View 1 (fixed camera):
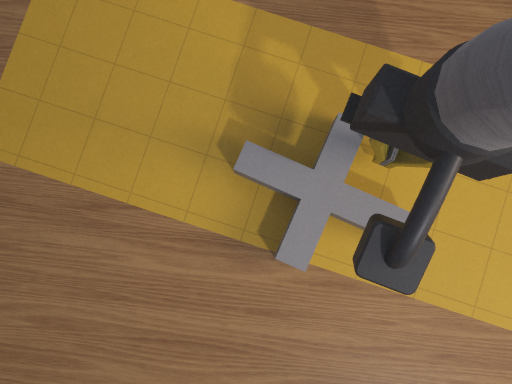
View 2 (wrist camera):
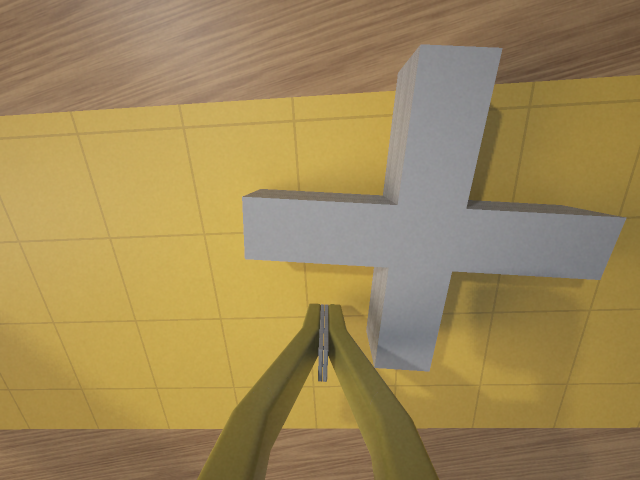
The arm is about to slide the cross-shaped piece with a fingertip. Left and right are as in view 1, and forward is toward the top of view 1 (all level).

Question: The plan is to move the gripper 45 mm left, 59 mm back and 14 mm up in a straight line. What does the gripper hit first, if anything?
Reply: The cross-shaped piece
